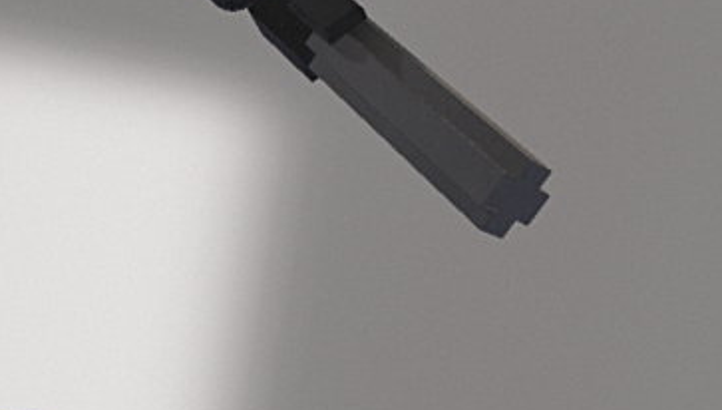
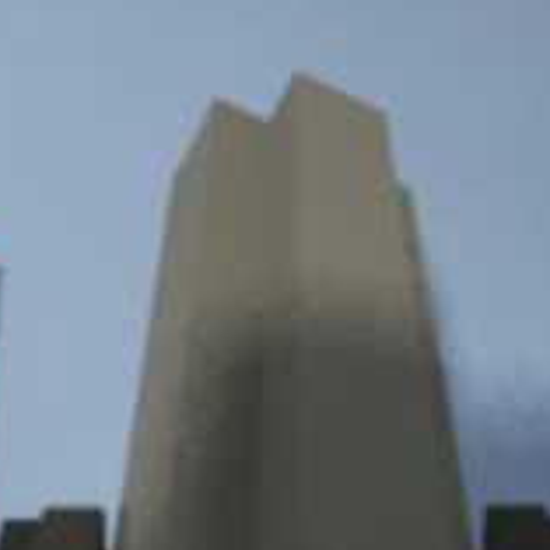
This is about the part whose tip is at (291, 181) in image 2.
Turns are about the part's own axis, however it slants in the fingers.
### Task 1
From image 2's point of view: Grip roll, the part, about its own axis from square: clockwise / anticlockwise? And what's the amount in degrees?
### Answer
clockwise, 27°
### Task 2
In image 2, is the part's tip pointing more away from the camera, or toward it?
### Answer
away
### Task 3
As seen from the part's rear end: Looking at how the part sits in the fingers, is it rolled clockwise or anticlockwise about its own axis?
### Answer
clockwise
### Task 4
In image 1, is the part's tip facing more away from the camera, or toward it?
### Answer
toward
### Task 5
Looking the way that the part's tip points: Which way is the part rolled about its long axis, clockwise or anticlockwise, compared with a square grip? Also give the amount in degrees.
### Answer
clockwise, 27°
